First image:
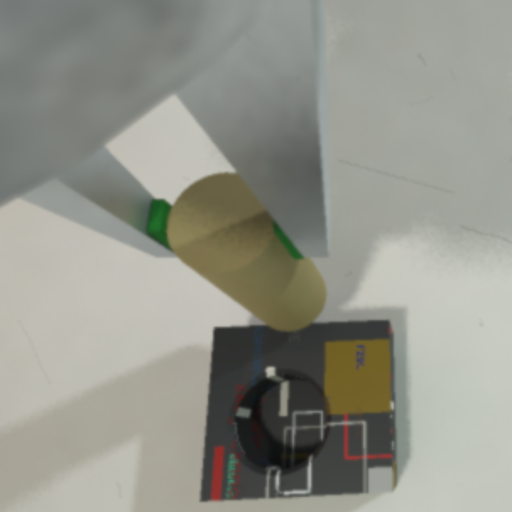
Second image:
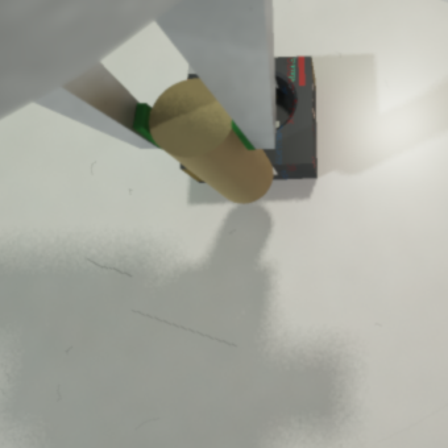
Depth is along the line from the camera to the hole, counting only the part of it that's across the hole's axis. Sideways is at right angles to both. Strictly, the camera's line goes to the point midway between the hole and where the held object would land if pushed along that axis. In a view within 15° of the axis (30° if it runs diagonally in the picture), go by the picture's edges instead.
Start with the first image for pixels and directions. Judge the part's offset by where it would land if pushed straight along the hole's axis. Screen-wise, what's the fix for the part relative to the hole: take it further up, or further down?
Take it further down on the screen.

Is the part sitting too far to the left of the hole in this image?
No
